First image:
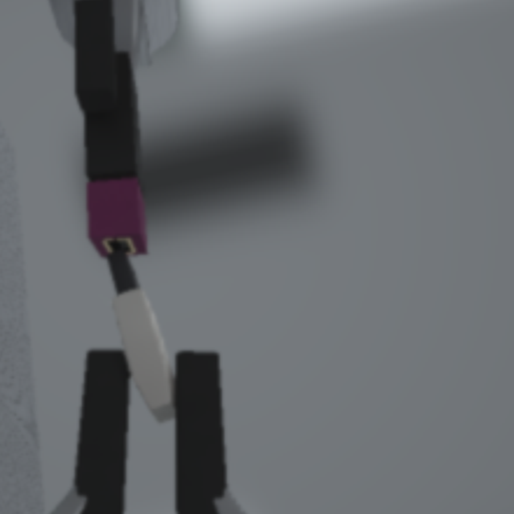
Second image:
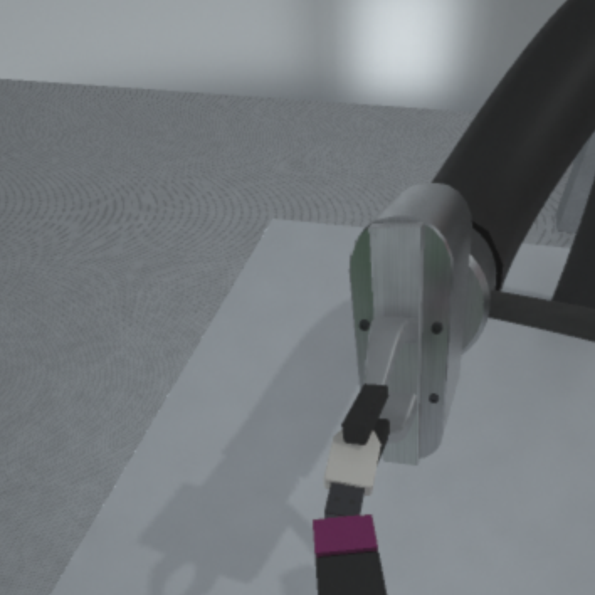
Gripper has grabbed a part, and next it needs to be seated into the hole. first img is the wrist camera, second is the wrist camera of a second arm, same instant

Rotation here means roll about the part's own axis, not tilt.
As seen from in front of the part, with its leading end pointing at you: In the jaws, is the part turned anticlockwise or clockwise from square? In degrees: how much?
Clockwise, 11°
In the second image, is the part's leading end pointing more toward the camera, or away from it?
Toward
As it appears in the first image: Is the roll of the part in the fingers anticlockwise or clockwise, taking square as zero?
Anticlockwise
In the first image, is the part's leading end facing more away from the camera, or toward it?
Away
